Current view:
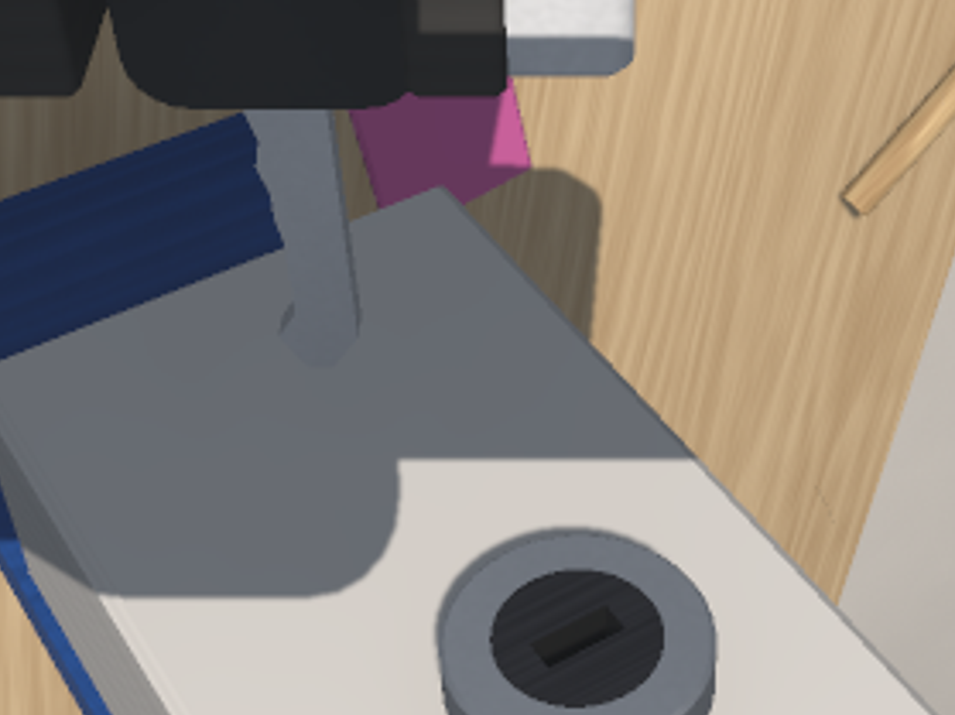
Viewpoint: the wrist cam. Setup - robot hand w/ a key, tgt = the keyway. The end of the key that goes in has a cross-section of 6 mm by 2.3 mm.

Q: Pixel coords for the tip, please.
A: (322, 355)
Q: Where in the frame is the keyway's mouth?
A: (577, 636)
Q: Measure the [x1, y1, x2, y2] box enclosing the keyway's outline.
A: [529, 605, 625, 668]
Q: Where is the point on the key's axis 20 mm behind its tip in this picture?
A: (289, 142)
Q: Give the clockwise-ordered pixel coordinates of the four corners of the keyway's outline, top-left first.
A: (529, 644), (605, 605), (625, 629), (548, 668)
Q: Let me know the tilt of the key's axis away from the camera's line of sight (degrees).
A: 45.9
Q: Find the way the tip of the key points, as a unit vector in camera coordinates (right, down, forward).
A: [0.00, 0.69, 0.72]
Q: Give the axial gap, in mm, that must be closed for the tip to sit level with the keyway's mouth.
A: 6.9 mm
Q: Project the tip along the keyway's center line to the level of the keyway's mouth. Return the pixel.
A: (332, 421)
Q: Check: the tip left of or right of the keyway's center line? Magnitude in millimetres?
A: 16.0 mm left
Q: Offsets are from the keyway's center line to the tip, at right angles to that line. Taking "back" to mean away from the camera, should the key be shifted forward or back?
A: forward
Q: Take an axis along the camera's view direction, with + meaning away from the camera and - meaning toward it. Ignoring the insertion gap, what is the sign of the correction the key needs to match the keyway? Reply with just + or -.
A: -
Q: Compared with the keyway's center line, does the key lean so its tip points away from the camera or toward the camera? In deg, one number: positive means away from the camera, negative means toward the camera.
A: 1.0
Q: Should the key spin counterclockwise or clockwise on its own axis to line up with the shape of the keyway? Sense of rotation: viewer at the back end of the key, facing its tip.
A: Counterclockwise
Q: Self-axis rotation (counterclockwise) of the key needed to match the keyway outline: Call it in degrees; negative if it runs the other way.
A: 33.3
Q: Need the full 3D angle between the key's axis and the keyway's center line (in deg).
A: 1.0
